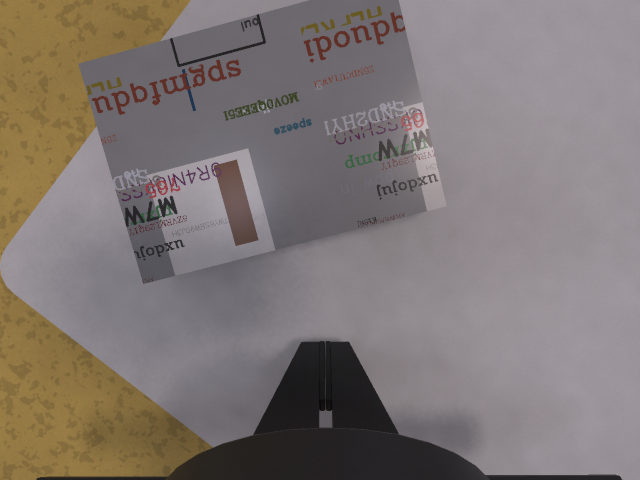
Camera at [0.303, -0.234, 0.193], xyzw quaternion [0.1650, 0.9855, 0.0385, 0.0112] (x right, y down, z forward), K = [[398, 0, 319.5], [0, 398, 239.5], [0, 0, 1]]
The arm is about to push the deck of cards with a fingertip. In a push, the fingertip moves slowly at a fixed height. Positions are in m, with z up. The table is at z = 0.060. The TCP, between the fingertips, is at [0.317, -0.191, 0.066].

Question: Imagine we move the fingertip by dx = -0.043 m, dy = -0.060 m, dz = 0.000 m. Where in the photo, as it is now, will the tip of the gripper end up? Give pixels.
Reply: [391, 124]

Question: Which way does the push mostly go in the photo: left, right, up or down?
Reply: up

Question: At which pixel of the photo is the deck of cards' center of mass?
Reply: [268, 141]

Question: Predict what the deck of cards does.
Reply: It slides, and turns counterclockwise by about 30° (seen from above).

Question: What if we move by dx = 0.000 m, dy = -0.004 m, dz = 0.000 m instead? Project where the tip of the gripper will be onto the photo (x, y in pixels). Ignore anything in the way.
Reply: [321, 334]

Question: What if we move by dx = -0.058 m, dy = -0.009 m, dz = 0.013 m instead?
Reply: [507, 267]

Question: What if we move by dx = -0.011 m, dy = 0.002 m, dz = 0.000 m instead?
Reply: [359, 341]
